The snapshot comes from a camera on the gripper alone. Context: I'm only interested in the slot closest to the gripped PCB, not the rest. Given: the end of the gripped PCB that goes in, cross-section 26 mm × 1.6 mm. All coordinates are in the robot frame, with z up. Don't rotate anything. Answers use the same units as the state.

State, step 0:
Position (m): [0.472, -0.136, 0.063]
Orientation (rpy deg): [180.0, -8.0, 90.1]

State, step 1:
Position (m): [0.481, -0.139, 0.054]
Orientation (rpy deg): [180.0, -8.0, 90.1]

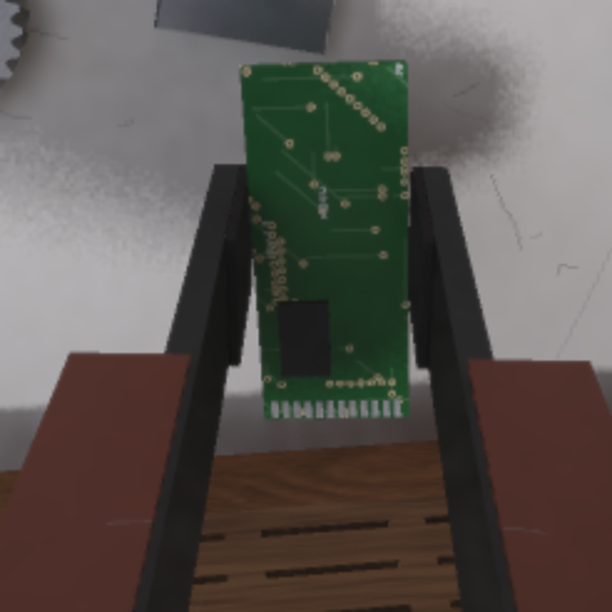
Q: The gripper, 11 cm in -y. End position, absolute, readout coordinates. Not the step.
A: [0.481, -0.249, 0.054]

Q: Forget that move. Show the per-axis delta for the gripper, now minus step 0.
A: [0.009, -0.003, -0.009]

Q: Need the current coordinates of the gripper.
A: [0.481, -0.139, 0.054]
